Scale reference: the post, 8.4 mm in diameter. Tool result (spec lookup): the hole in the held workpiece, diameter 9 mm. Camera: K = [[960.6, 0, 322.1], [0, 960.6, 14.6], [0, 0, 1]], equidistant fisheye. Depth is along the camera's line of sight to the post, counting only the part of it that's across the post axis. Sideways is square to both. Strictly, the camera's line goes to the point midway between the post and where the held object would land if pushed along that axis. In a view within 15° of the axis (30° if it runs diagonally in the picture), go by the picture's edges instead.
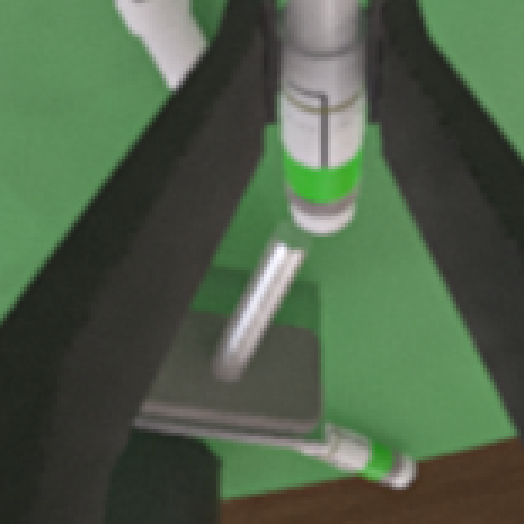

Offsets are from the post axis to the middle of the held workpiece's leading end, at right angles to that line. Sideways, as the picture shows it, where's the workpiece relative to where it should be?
Too far right
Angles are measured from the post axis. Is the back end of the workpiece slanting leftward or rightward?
It slants leftward.
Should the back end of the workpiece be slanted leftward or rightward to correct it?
It should be slanted rightward.
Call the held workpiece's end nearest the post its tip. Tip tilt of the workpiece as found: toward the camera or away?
As found, the tip is tilted 18° away from the camera.
